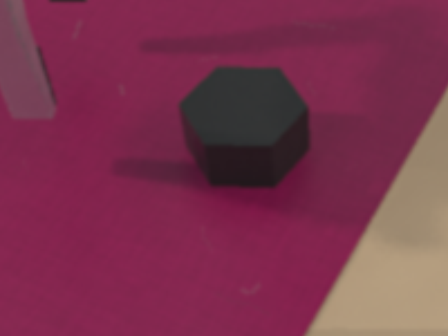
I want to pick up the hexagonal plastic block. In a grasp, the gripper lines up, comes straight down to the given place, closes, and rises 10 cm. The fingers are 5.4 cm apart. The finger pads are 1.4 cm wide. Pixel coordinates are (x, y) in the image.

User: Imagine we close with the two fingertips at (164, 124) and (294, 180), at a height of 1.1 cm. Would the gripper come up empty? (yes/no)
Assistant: no
